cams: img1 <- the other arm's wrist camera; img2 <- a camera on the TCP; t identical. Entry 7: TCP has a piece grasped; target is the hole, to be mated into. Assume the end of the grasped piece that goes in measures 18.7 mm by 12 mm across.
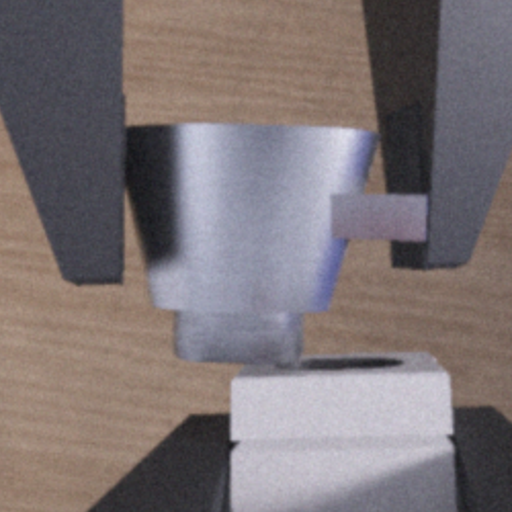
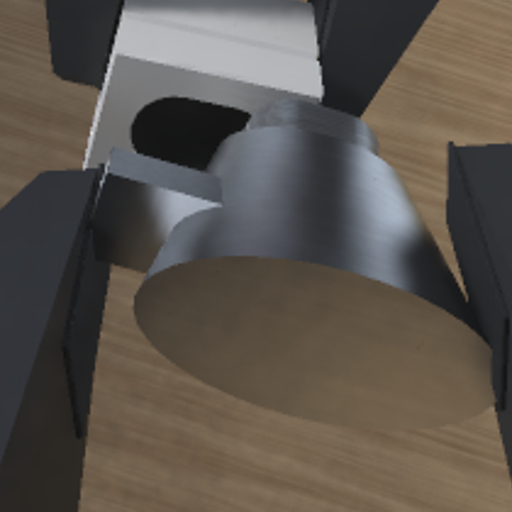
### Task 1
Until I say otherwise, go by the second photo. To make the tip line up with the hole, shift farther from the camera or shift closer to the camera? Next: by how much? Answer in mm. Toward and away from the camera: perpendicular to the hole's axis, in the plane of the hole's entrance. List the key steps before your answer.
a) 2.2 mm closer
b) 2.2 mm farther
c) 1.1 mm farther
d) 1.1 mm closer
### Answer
The second photo: tip at (311, 141), hole at (199, 139)
The first photo: tip at (237, 356), hole at (339, 363)
Let g be the gap along the axis, d the offset away from the second photo's camera, and s the offset to the right in the second photo
s ≈ 15.2 mm
In the second photo it looks -0.5 mm out along the axis: 0.65 g + 0.75 d - 0.07 s = -0.5
In the first photo it looks 1.4 mm out along the axis: 0.99 g + 0.13 d - 0.04 s = 1.4
Solving: g = 2.2 mm, d = -1.1 mm
=> c
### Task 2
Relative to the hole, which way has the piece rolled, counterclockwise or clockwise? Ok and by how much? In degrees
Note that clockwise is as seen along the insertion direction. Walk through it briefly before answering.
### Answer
Across its tip, its midline runs from (250, 123) to (372, 158)
Matched to the hole, that would run from (249, 125) to (373, 156)
So it's rolled about 2° clockwise
=> 2 deg clockwise
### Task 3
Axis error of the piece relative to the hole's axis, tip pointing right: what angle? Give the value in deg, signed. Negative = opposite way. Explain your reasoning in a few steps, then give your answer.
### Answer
Tip at (311, 141)
30 mm back along its center line: (319, 331)
If it were straight, that would be at (331, 343)
The difference has a component of 11.3 px left
At about 9.6 px/mm, that's 11.3 / 9.6 = 1.2 mm
Its rear end leans asin(1.2 / 30) = 2° that way, so its tip points right
=> 2
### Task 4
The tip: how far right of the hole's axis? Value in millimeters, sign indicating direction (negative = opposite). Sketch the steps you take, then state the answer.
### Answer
Tip at (311, 141), hole at (199, 139)
Gap along the axis ≈ 2.2 mm
Pushed straight in, it lands at (310, 130)
Its miss has a component of 110.8 px right
Scale that way ≈ 7.27 px/mm
Offset = 110.8 / 7.27 = 15.2 mm
=> 15.2
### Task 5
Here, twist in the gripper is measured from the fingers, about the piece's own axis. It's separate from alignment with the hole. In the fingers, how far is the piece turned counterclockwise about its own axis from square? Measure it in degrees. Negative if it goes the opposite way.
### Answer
-21
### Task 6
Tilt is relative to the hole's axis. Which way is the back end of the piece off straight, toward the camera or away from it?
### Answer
Toward the camera, by 3°.
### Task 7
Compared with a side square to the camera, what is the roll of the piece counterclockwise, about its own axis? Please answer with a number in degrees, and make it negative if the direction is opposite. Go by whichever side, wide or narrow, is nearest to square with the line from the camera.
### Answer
-21
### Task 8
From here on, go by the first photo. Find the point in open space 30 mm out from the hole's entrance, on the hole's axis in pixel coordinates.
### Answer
(333, 161)
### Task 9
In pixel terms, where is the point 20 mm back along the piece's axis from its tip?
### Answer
(242, 213)
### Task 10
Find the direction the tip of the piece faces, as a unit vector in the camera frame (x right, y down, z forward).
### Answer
[-0.02, 0.99, -0.12]
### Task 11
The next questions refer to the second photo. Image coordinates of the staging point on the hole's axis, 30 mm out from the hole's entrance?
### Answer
(186, 336)
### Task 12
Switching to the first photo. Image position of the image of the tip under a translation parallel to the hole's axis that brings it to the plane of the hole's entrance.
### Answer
(237, 372)
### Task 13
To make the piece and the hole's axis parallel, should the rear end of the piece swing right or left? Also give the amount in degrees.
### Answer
3 deg left
